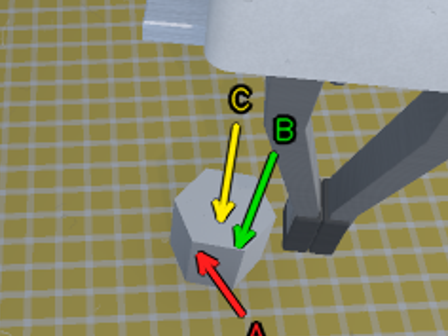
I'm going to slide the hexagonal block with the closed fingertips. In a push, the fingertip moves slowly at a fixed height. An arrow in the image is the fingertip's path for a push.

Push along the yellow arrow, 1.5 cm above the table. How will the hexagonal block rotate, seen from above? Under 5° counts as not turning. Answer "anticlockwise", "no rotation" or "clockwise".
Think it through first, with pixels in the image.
The push goes from (236, 126) to (221, 218).
In the image, it goes mostly down.
The center of mass is at (219, 230). Projected to the push's height, it's at (218, 235).
The push's line passes through the center of mass.
Pushing down, through the center of mass, slides it with almost no turn.
Answer: no rotation
